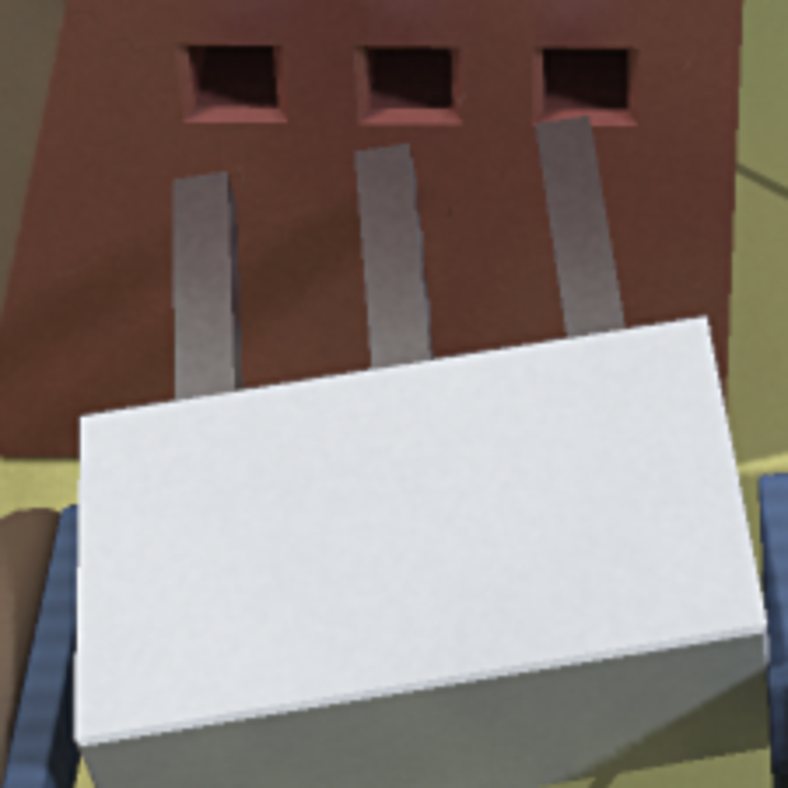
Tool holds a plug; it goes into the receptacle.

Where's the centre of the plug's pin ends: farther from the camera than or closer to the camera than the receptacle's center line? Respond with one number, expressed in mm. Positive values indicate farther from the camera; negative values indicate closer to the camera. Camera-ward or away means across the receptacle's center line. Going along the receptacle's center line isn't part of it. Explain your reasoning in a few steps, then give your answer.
Leading end at x=385, y=164, receptacle at x=408, y=85
Gap along the axis ≈ 6.3 mm
Pushed straight in, it lands at x=392, y=98
Its miss has a component of 14.4 px farther from the camera
Scale that way ≈ 10.72 px/mm
Offset = 14.4 / 10.72 = 1.3 mm
Final answer: 1.3
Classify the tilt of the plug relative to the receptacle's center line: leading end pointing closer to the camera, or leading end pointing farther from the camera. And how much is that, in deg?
closer, 4°
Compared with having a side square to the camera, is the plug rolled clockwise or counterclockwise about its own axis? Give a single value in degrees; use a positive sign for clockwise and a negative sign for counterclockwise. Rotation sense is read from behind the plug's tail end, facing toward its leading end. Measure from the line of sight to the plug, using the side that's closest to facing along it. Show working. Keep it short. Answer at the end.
Across its leading end, its midline runs from x=177, y=197 to x=591, y=132
Square to the camera, that would run from x=175, y=187 to x=592, y=142
So it's rolled about 4° counterclockwise
Final answer: -4
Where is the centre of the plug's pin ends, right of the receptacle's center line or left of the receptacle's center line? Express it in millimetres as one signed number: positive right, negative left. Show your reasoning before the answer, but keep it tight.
Leading end at x=385, y=164, receptacle at x=408, y=85
Gap along the axis ≈ 6.3 mm
Pushed straight in, it lands at x=392, y=98
Its miss has a component of 14.5 px left
Scale that way ≈ 14.73 px/mm
Offset = 14.5 / 14.73 = 1.0 mm
Final answer: -1.0
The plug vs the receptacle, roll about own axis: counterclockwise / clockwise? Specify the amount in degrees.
counterclockwise, 5°
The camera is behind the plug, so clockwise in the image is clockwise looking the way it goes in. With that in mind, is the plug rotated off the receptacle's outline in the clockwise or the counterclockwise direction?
It's rotated off in the counterclockwise direction.
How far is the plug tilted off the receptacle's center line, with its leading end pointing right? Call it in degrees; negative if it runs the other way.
-9
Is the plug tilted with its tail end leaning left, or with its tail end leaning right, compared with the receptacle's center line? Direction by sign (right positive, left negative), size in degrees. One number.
9
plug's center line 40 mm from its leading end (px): x=436, y=732
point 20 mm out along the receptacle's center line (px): x=385, y=311
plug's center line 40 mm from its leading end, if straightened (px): x=326, y=701
